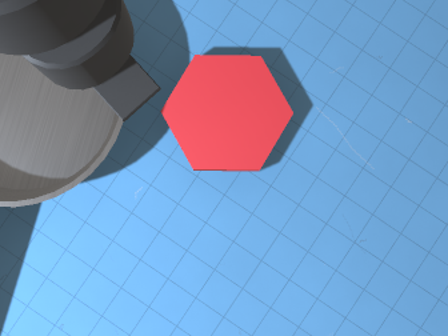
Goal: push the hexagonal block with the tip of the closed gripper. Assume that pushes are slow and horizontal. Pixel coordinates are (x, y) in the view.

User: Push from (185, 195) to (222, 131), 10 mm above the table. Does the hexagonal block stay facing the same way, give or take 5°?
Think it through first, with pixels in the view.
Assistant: In the view, it goes mostly up.
The center of mass is at (227, 113).
The push's line passes through the center of mass.
Pushing up, through the center of mass, slides it with almost no turn.
Answer: Yes.
